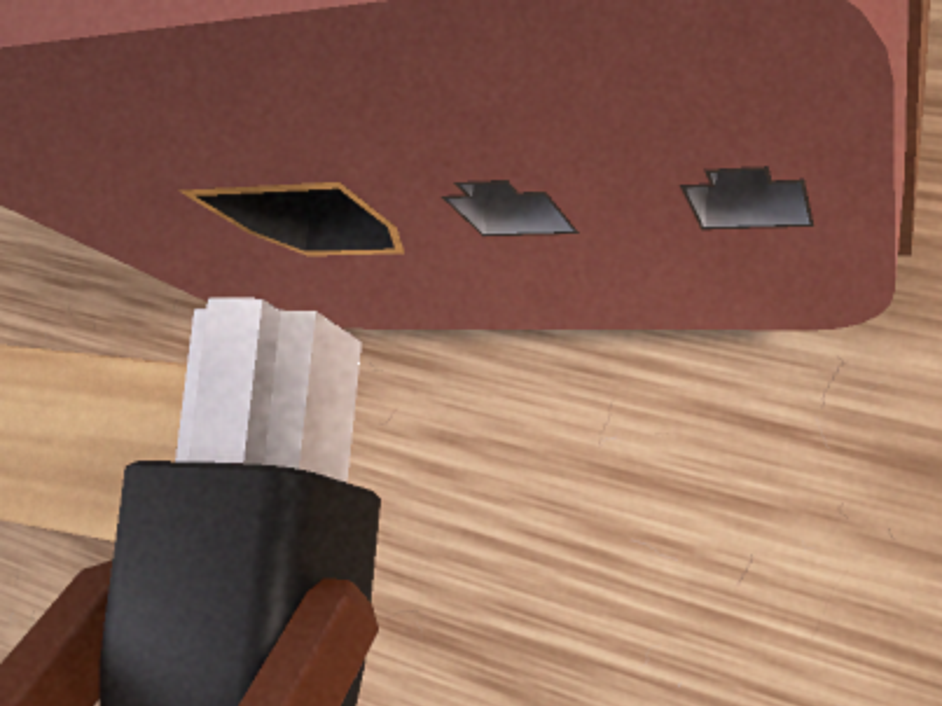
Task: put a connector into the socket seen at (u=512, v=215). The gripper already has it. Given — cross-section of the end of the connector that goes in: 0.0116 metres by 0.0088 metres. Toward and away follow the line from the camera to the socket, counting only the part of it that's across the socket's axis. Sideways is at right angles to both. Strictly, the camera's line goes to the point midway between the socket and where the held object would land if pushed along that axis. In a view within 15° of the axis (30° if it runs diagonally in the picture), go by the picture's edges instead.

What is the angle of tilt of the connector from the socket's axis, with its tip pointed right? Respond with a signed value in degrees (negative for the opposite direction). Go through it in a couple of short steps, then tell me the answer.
Tip at x=282, y=324
30 mm back along its center line: x=246, y=639
If it were straight, that would be at x=234, y=637
The difference has a component of 13.6 px right
At about 13.36 px/mm, that's 13.6 / 13.36 = 1.0 mm
Its tail end leans asin(1.0 / 30) = 2° that way, so its tip points left
=> -2
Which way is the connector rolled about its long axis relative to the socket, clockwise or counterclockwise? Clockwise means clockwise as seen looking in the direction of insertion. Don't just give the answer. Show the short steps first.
Across its tip, its midline runs from x=224, y=322 to x=340, y=325
Matched to the socket, that would run from x=232, y=326 to x=333, y=321
So it's rolled about 9° clockwise
=> clockwise
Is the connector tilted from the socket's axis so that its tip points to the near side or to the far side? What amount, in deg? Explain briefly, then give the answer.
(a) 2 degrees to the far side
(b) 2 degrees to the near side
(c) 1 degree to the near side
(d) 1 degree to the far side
Tip at x=282, y=324
30 mm back along its center line: x=246, y=639
If it were straight, that would be at x=234, y=637
The difference has a component of 1.9 px to the near side
At about 1.97 px/mm, that's 1.9 / 1.97 = 1.0 mm
Its tail end leans asin(1.0 / 30) = 2° that way, so its tip points to the far side
=> a
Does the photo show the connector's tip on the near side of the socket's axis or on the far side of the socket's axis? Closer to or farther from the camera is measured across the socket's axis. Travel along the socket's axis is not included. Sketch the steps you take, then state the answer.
Tip at x=282, y=324, socket at x=512, y=215
Gap along the axis ≈ 20.5 mm
Pushed straight in, it lands at x=312, y=122
Its miss has a component of 19.9 px to the near side
Scale that way ≈ 4.84 px/mm
Offset = 19.9 / 4.84 = 4.1 mm
=> near side
